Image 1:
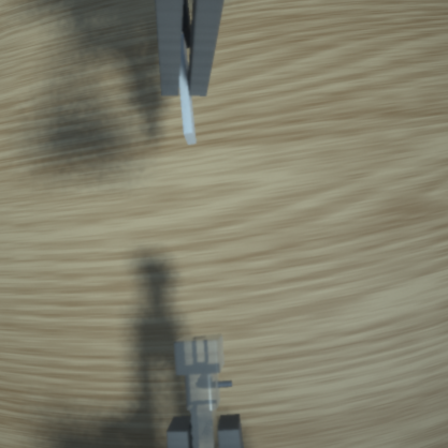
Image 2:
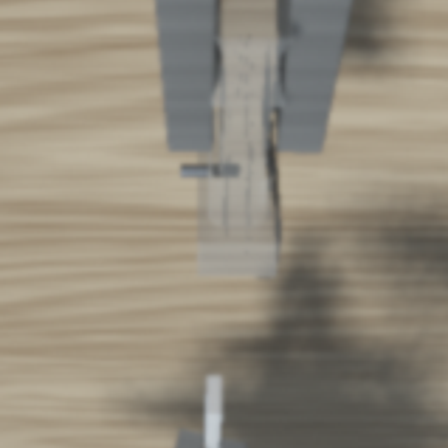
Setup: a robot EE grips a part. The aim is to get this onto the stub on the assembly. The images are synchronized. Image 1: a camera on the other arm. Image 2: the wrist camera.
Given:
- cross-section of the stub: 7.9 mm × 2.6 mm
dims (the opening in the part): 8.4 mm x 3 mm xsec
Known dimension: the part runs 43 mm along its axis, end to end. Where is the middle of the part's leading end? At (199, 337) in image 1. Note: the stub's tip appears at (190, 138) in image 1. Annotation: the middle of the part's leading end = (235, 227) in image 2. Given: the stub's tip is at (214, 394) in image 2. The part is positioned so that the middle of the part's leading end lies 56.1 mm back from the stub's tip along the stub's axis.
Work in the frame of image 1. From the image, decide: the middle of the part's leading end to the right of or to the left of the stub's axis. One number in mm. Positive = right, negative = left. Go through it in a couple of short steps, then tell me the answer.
Leading end at (199, 337), stub at (190, 138)
Gap along the axis ≈ 56.1 mm
Pushed straight on, it lands at (184, 139)
Its miss has a component of 5.8 px left
Scale that way ≈ 3.41 px/mm
Offset = 5.8 / 3.41 = 1.7 mm
Answer: -1.7
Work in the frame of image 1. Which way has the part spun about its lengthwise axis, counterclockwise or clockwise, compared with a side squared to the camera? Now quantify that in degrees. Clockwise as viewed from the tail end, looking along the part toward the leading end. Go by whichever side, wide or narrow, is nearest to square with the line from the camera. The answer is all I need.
Counterclockwise, 8 degrees
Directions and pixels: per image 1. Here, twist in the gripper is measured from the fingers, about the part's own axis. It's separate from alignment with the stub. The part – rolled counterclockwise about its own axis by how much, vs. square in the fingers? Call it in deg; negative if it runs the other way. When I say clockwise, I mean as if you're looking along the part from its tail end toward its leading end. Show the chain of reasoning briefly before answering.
Across its leading end, its midline runs from (178, 338) to (220, 336)
Square in the fingers, that would run from (178, 338) to (220, 336)
So it's rolled about 0°
Answer: 0
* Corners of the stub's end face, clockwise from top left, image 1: (183, 133), (192, 132), (196, 143), (188, 144)
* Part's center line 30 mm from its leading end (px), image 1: (205, 443)
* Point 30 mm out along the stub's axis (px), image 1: (198, 240)
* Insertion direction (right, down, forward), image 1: [-0.06, -0.92, 0.38]
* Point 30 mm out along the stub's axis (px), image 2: (218, 317)
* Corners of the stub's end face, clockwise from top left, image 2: (207, 375), (220, 375), (221, 414), (207, 414)
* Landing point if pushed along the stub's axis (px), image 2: (223, 395)
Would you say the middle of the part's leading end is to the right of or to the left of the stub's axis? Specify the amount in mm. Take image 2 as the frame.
Right, 1.7 mm
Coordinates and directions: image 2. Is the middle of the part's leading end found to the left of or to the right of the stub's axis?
Right
